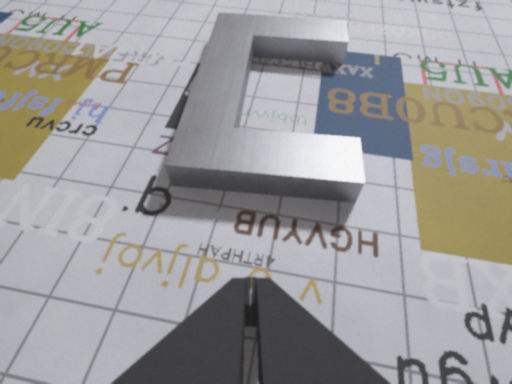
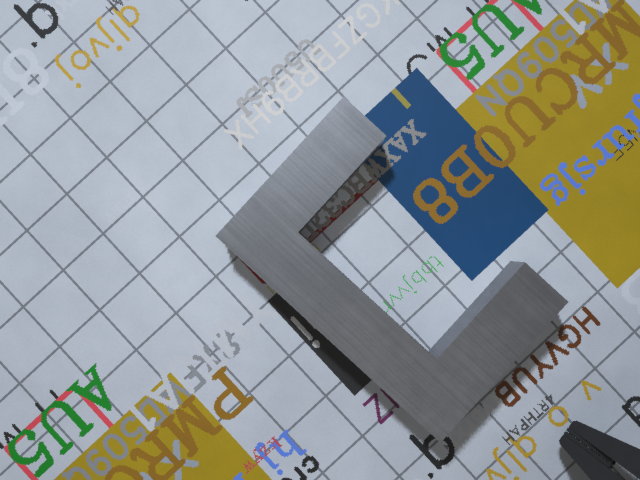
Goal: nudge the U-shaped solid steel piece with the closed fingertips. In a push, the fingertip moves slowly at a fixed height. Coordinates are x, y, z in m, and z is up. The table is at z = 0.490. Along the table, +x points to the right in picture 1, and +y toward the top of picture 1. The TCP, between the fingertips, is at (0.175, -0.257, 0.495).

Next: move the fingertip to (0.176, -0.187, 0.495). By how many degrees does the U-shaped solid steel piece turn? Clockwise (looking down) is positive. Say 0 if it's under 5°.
0

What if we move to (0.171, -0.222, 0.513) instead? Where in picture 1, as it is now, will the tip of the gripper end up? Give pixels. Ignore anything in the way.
(241, 186)

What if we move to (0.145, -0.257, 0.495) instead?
(174, 286)

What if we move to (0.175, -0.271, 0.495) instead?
(250, 323)

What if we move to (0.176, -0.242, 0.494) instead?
(254, 253)
